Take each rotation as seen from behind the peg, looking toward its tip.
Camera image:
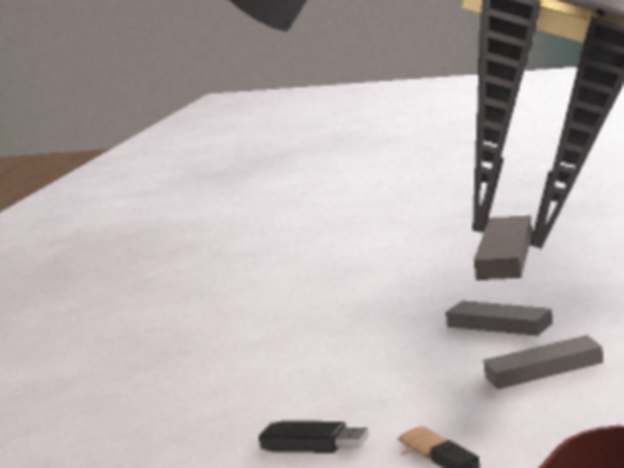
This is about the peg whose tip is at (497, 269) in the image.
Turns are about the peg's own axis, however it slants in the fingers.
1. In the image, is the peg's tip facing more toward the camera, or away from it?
Toward
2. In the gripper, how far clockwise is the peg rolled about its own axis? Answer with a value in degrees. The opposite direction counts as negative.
19.7
